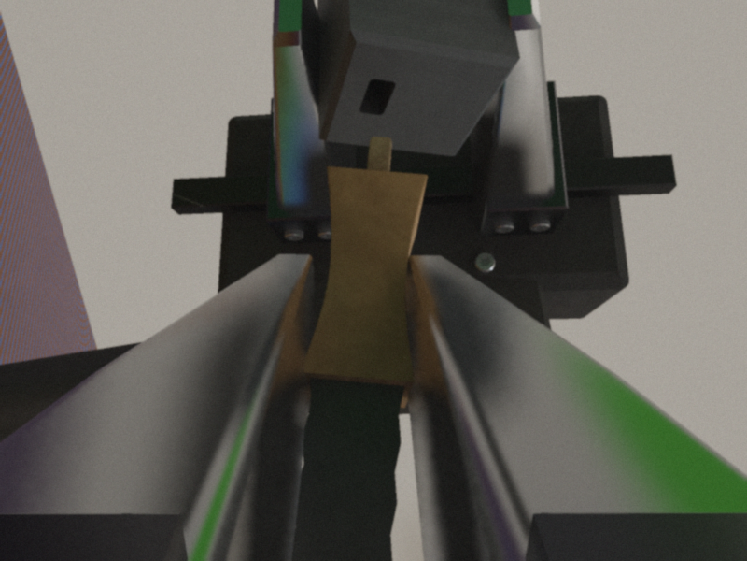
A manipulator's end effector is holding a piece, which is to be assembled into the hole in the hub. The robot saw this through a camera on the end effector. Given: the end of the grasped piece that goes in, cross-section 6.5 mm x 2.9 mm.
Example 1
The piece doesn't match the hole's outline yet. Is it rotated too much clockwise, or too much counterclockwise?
It's rotated too much counterclockwise.
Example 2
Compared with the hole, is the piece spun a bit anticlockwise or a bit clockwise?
anticlockwise
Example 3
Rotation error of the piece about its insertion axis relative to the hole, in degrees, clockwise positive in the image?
-14
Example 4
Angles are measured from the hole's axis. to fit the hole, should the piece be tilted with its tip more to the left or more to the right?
left
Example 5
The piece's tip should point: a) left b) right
a
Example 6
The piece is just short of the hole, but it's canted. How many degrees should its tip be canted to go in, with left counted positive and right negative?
+7°
